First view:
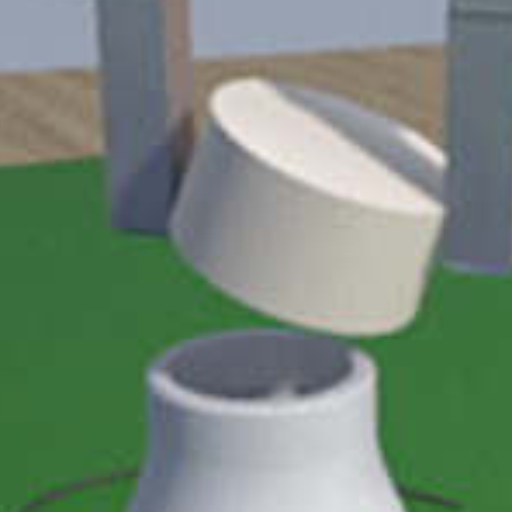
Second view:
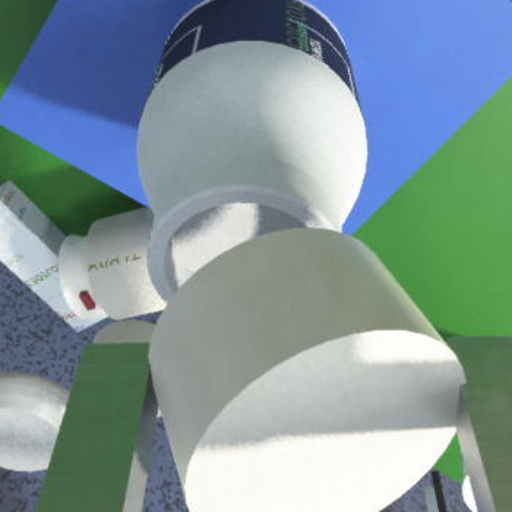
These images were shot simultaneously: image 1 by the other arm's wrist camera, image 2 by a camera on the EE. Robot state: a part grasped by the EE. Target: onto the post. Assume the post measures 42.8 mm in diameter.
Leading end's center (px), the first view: (296, 263)
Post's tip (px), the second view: (244, 268)
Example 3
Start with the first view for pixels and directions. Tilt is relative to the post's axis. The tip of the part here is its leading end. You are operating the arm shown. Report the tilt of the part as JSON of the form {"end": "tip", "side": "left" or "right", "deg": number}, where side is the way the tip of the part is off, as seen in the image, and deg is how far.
{"end": "tip", "side": "left", "deg": 19.3}
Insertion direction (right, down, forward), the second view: [0.06, -0.49, 0.87]
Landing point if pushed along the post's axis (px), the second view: (273, 258)
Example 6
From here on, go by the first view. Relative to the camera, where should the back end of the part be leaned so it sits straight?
Away from the camera
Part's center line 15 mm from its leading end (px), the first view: (323, 193)
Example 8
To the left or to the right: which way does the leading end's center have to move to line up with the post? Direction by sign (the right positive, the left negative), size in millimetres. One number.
-6.8
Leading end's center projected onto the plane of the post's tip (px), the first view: (297, 365)
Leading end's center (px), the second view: (273, 332)
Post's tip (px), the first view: (261, 366)
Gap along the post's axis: 20.3 mm
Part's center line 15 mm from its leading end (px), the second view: (306, 395)
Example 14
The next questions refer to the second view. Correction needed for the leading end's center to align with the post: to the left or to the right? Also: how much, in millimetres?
6.0 mm left
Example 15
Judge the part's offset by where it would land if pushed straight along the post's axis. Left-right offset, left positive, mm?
-6.0 mm
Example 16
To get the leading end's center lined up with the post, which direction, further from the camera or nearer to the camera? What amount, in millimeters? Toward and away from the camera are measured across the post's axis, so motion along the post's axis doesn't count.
3.1 mm further
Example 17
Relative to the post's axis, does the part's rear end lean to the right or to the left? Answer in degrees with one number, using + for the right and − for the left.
21.3
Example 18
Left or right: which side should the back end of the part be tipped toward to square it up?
Left
